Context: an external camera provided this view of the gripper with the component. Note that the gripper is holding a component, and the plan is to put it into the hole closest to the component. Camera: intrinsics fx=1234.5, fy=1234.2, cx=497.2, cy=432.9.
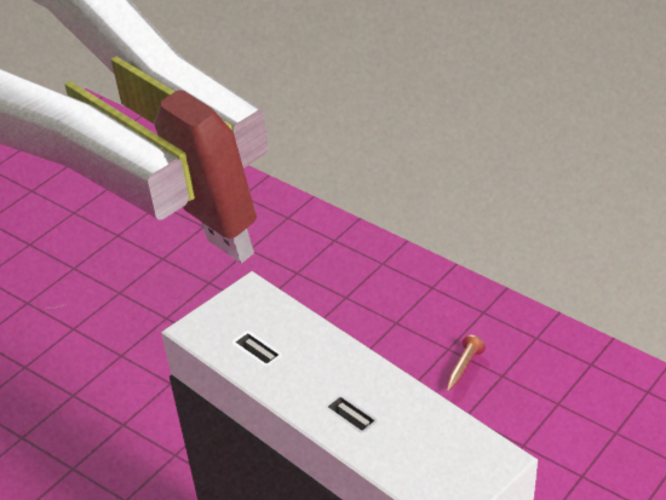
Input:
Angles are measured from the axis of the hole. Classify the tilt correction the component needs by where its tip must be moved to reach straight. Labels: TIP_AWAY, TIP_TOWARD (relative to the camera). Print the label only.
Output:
TIP_TOWARD
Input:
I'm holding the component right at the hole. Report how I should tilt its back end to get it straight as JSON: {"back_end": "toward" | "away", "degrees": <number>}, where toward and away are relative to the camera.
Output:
{"back_end": "away", "degrees": 7}
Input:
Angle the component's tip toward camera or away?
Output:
toward
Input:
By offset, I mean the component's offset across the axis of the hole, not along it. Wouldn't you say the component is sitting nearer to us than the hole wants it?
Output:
Yes
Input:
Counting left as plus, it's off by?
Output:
2.7 mm
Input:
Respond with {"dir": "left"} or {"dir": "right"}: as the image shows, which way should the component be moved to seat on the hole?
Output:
{"dir": "right"}
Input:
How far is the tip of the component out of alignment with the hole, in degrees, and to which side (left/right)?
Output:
6 degrees, right
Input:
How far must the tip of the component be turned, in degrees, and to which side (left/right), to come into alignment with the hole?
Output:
6 degrees, left
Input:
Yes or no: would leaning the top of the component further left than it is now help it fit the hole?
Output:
no
